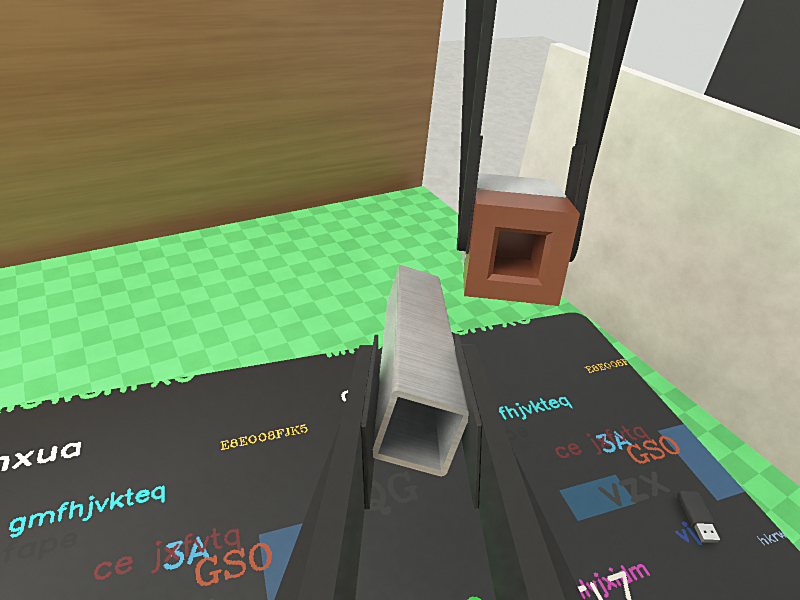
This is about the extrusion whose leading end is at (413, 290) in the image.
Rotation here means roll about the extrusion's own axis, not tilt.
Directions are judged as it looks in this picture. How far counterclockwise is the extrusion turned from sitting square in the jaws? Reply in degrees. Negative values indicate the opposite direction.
-18

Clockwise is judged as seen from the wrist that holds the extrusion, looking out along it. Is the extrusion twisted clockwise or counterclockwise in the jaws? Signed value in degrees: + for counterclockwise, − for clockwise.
-18
